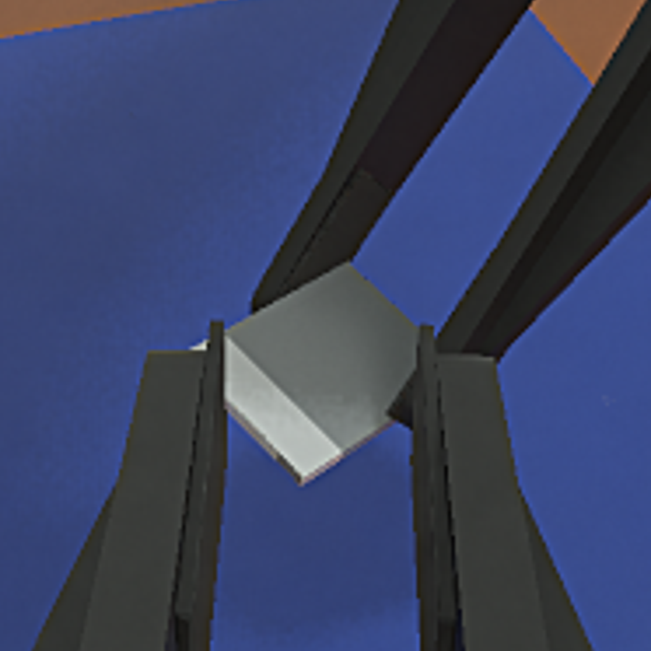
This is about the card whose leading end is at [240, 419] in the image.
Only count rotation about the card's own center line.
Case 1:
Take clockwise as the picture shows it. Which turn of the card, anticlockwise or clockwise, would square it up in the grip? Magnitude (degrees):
Anticlockwise, 14 degrees

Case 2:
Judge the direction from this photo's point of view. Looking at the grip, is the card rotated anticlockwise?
No
